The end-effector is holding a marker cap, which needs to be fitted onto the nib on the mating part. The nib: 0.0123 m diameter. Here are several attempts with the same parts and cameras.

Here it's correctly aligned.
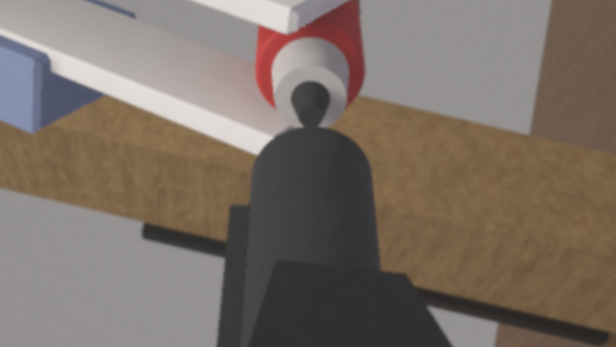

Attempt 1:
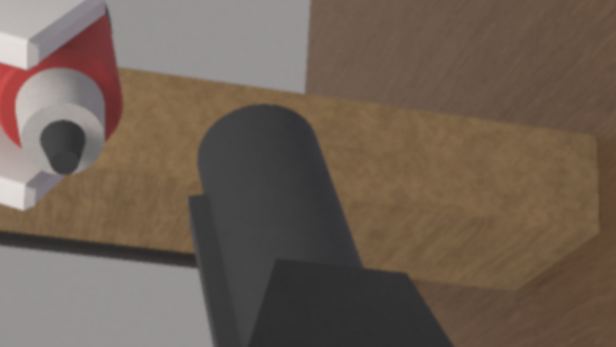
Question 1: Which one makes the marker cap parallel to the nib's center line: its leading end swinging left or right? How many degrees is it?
1 degree left
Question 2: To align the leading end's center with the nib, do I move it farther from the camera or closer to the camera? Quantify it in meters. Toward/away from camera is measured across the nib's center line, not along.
0.0043 m closer
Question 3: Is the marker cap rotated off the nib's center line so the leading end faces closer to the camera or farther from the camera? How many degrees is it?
4 degrees closer
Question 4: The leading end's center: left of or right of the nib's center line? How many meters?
0.0250 m right
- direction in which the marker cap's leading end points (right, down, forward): [-0.19, -0.59, 0.79]
